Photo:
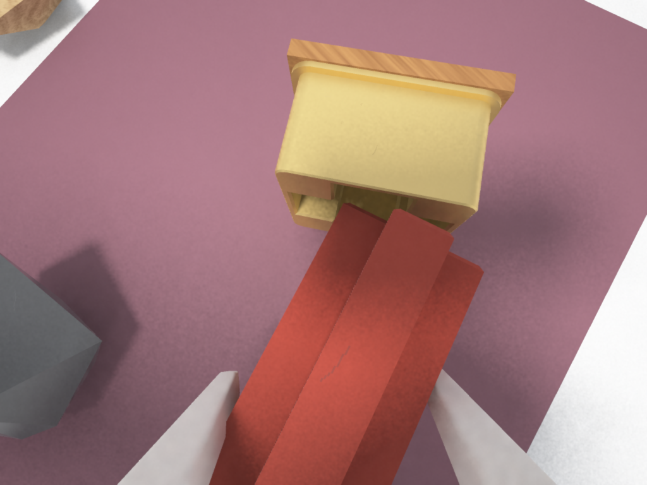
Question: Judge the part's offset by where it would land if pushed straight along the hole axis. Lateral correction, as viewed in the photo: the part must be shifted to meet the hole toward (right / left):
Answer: Left

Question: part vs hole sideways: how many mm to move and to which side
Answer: 12 mm, left

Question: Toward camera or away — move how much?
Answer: 4 mm away from the camera.

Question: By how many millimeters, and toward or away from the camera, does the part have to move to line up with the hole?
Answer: 4 mm away from the camera.

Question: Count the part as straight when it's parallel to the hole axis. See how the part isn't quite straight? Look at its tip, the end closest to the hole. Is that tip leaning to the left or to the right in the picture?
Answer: Right
